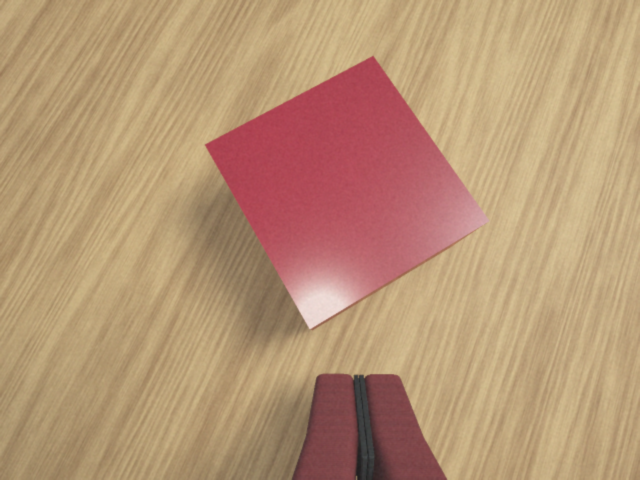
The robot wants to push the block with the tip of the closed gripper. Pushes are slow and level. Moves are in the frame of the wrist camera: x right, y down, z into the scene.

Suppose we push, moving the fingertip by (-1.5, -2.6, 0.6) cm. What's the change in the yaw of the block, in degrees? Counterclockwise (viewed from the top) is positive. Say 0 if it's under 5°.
-18
